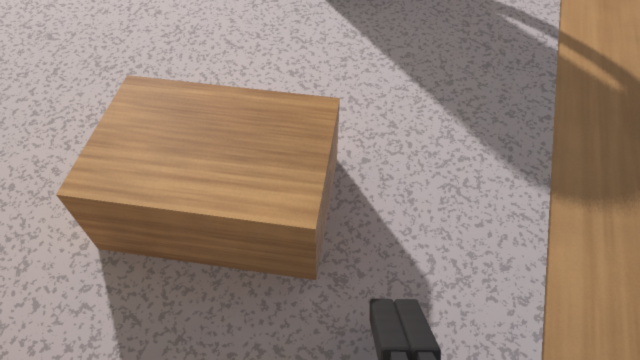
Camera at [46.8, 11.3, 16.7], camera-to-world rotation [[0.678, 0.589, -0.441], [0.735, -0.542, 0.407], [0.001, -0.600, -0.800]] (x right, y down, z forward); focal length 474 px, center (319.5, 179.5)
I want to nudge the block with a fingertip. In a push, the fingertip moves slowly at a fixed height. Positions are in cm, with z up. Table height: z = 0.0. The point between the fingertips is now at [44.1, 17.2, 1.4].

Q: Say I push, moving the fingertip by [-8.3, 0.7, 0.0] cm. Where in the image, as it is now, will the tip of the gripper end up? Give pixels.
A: [256, 157]

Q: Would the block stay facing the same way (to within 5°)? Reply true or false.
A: false
